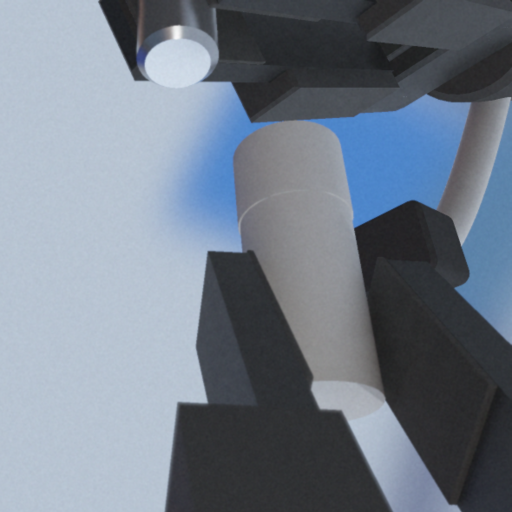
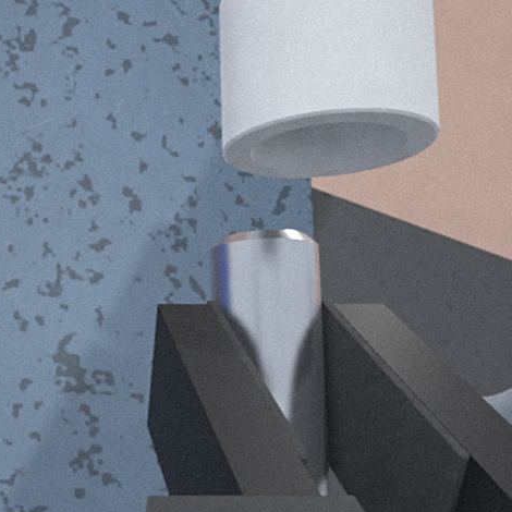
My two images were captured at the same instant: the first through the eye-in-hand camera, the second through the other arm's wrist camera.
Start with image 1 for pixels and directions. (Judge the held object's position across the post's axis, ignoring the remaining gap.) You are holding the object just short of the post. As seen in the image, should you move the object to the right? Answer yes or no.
No

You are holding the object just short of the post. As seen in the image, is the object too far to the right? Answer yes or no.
Yes

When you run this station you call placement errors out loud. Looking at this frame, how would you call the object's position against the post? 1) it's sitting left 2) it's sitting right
2

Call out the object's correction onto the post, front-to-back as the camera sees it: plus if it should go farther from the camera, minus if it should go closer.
-28 mm

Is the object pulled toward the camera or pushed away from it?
pushed
